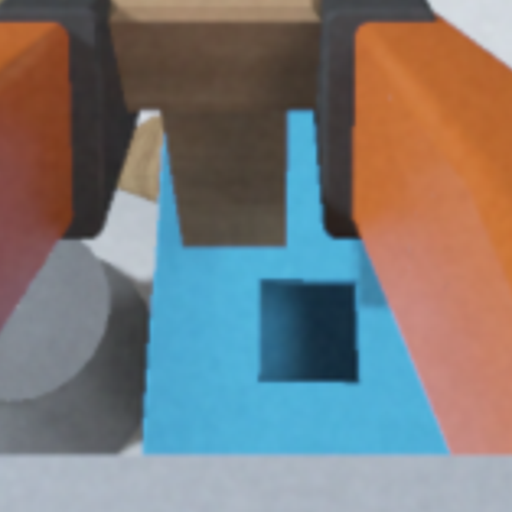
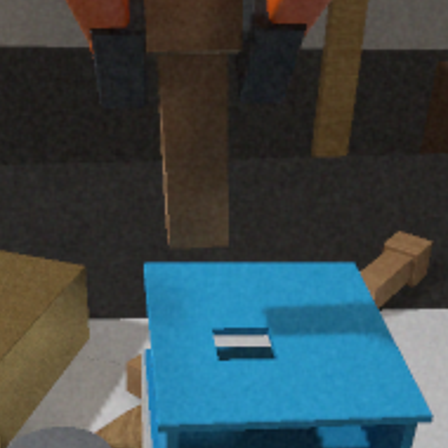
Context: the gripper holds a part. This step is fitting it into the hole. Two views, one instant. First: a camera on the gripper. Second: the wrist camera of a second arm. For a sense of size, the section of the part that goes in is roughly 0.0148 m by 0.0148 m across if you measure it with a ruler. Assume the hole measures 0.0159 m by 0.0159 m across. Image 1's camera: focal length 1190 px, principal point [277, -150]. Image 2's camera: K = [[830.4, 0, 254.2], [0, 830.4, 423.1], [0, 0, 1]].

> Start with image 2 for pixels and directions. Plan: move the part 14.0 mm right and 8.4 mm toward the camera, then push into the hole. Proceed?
Not yet. Tilt the part's tail end 3.4° right, pivoting on its tip. Then make that move, and guide it straight in.
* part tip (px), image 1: [235, 197]
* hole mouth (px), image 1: [309, 329]
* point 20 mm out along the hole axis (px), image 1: [320, 286]
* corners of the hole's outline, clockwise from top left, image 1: [259, 278], [356, 280], [361, 383], [258, 381]
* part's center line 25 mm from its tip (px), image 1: [230, 118]
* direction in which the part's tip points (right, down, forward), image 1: [0.00, 0.64, 0.77]
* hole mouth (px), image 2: [244, 343]
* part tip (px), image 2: [196, 235]
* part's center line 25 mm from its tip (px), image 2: [193, 138]
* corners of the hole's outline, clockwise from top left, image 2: [211, 328], [268, 327], [278, 359], [218, 360]
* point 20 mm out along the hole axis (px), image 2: [249, 277]
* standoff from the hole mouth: 26.8 mm
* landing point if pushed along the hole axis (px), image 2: [194, 324]
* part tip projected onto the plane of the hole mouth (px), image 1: [230, 263]
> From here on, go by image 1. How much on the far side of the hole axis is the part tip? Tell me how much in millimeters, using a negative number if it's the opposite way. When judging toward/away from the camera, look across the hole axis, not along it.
8.2
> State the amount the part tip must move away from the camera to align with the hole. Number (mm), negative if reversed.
-8.2
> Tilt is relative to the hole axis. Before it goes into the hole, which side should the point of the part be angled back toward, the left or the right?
It should be angled back toward the left.
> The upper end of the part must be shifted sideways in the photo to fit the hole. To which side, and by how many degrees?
Right, 3.4°
